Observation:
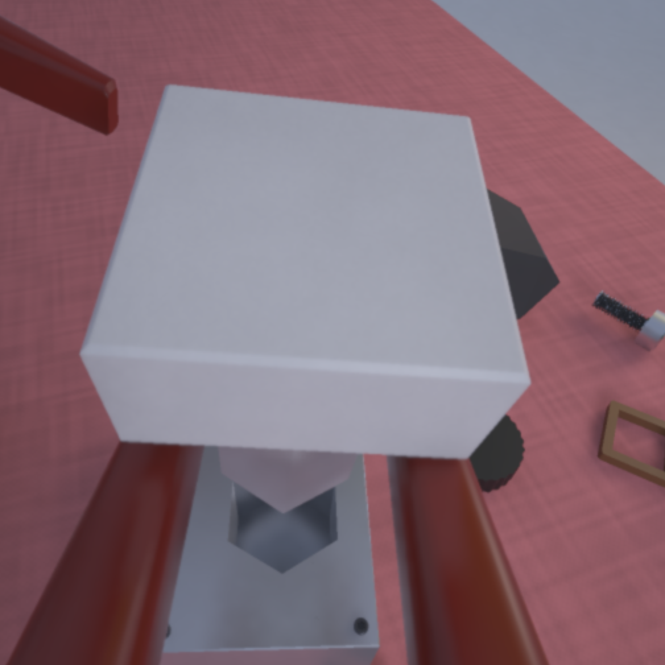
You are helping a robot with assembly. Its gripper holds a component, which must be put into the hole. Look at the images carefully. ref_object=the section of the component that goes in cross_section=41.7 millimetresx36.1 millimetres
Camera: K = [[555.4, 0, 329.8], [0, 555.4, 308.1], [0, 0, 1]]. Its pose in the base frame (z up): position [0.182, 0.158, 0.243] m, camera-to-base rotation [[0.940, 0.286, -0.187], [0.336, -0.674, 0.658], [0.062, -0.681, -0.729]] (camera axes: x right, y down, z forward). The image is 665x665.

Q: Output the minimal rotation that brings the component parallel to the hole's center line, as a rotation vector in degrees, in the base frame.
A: [-6, -5, 0]

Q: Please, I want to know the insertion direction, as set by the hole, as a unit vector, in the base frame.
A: [0.00, 0.00, -1.00]

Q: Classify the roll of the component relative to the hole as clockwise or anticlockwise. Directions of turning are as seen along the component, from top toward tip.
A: Clockwise

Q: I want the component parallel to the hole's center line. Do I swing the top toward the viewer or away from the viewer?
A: Away

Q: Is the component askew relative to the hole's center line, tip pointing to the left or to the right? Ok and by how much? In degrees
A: Left, 2.7°

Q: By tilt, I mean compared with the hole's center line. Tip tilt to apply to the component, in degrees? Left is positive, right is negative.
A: -2.7°

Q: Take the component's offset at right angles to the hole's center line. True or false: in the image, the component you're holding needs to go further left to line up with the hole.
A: True

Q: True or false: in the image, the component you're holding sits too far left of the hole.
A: False

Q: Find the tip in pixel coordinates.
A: (287, 441)

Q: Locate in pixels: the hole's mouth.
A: (283, 509)

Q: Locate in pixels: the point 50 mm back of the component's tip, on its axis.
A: (298, 354)

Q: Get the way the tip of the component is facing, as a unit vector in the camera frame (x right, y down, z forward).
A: [-0.11, 0.58, 0.80]

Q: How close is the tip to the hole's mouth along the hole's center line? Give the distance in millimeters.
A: 47 mm

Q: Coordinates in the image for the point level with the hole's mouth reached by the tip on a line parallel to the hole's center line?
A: (286, 507)

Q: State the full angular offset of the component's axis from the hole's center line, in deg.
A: 7.6°
